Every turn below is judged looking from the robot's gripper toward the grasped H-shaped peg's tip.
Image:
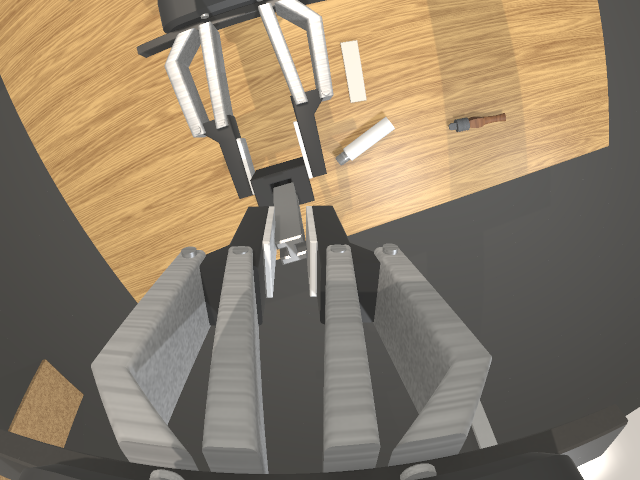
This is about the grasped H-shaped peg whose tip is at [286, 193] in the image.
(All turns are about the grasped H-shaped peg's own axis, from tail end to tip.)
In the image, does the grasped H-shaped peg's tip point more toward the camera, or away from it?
away
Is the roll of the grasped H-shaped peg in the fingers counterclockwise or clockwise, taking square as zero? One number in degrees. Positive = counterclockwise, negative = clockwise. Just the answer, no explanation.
15
